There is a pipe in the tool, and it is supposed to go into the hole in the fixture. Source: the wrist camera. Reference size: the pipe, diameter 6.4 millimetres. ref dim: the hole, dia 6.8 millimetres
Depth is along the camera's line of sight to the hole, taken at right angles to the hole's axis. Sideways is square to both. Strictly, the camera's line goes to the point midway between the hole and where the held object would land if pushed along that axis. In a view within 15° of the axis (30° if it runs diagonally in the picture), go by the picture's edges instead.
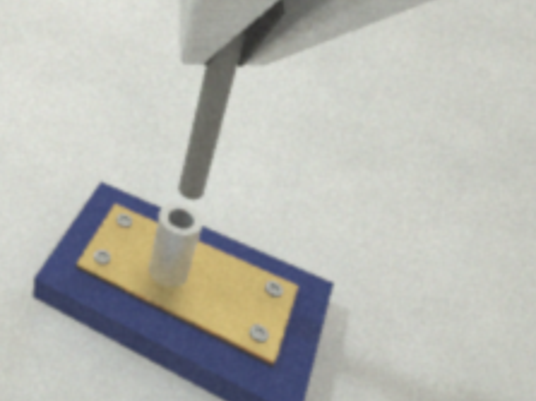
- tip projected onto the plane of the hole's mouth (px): (183, 222)
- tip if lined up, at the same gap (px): (188, 186)
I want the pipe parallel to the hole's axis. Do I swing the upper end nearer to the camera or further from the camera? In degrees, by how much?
2.6° further
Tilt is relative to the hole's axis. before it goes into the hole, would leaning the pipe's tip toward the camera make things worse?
no
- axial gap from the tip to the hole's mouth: 12 mm
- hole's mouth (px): (180, 218)
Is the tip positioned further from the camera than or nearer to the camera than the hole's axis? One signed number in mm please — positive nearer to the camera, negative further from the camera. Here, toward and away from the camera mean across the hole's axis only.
1
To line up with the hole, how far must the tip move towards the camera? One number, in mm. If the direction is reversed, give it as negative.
-1
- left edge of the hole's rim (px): (168, 214)
